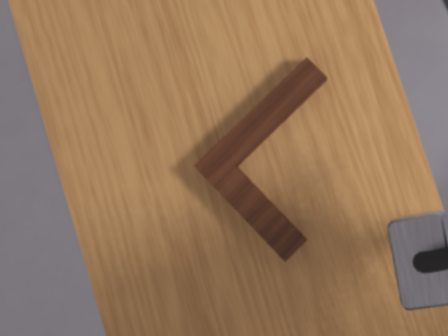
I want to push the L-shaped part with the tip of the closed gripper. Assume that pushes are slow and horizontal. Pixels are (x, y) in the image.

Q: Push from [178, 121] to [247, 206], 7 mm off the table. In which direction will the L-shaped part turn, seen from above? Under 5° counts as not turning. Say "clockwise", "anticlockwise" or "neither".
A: anticlockwise

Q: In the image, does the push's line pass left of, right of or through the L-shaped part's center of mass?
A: Left of it
